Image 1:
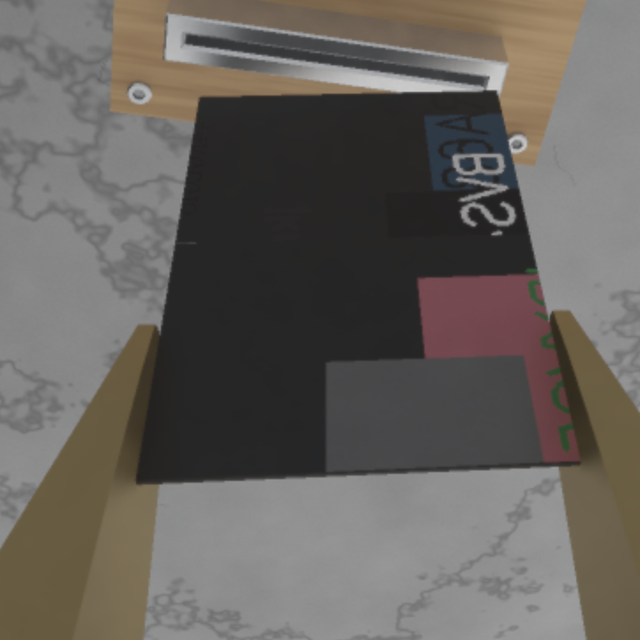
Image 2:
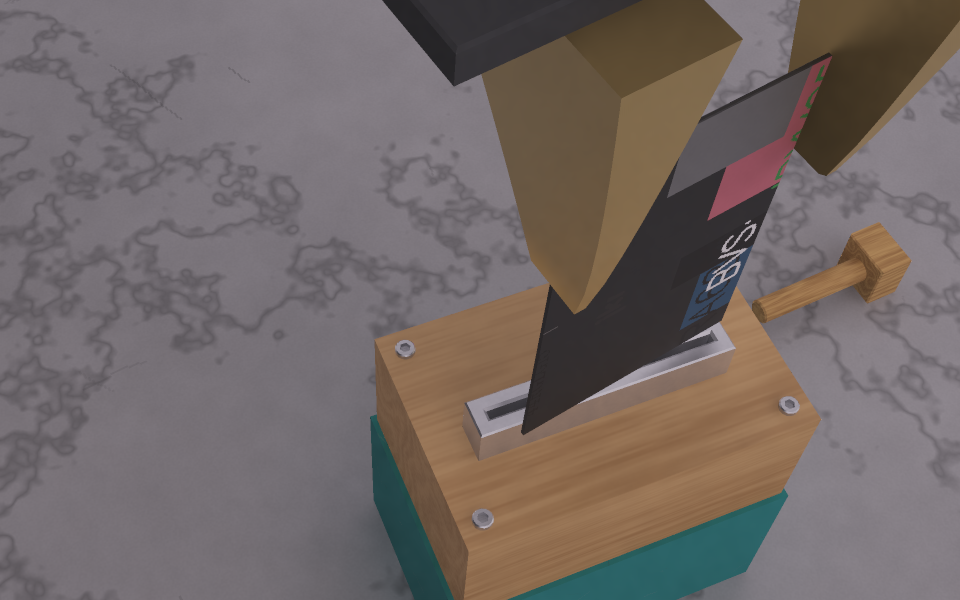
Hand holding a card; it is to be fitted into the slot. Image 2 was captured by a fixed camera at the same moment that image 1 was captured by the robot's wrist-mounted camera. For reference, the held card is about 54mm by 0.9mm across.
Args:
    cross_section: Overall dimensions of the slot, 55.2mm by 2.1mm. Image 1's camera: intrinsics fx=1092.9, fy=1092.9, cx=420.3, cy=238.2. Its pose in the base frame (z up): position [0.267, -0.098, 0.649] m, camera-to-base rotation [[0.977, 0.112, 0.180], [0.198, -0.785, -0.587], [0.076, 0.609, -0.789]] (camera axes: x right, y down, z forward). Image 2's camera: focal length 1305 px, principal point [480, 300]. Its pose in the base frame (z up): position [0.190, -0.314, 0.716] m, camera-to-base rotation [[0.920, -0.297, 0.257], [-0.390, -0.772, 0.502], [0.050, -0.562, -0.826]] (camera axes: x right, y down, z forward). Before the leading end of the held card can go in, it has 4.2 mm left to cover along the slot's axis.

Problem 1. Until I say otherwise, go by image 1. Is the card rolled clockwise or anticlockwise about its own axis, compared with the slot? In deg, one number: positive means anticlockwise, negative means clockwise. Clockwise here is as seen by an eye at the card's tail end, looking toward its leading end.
11
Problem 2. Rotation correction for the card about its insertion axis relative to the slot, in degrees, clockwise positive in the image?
+11
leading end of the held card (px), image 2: [624, 375]
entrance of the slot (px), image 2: [603, 374]
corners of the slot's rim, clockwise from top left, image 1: [187, 35], [484, 78], [481, 88], [186, 46]
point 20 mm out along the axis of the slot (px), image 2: [615, 324]
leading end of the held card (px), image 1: [349, 95]
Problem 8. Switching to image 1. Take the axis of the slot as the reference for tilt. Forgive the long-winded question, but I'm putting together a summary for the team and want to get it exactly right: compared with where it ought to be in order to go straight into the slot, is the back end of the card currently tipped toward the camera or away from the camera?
Away
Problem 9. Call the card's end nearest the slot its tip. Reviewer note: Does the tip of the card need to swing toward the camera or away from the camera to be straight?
The tip needs to swing 2° away from the camera.
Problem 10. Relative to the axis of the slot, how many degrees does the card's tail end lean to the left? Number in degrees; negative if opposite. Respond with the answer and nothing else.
1
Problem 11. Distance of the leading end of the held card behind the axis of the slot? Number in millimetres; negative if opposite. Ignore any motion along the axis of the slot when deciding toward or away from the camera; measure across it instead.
4.4
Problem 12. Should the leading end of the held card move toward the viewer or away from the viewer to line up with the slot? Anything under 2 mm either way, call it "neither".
toward
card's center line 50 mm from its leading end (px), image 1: [355, 277]
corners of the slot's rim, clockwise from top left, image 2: [487, 409], [709, 332], [713, 340], [491, 417]
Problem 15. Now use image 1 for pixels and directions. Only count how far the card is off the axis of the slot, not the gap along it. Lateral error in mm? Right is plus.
1.8 mm
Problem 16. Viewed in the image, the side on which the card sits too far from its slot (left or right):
Right
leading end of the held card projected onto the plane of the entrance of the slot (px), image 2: [621, 384]
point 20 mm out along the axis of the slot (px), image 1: [340, 120]
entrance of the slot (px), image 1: [338, 62]
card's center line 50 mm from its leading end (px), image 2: [666, 243]
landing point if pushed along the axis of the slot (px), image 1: [349, 83]
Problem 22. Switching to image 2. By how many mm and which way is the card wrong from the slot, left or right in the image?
4.5 mm right
